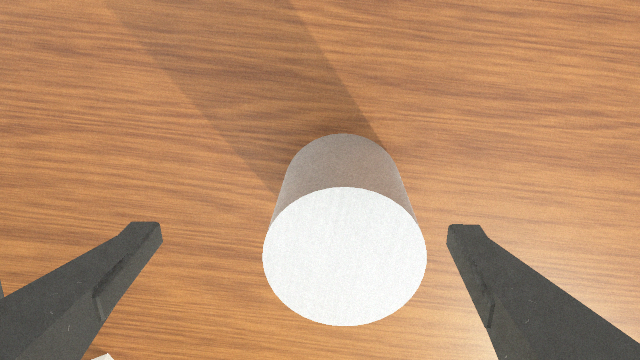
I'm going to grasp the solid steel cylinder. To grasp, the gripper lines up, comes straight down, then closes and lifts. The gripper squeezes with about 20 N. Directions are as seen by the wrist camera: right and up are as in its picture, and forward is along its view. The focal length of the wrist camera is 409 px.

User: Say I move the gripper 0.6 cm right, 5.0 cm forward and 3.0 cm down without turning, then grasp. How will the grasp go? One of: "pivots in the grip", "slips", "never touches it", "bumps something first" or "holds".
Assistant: slips
